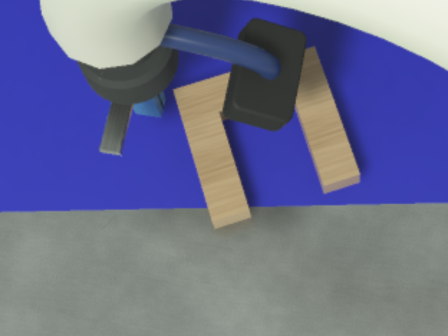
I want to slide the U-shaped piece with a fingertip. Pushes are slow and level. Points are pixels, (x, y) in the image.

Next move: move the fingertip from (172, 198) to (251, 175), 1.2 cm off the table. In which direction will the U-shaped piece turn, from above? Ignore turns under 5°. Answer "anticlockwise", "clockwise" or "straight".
anticlockwise
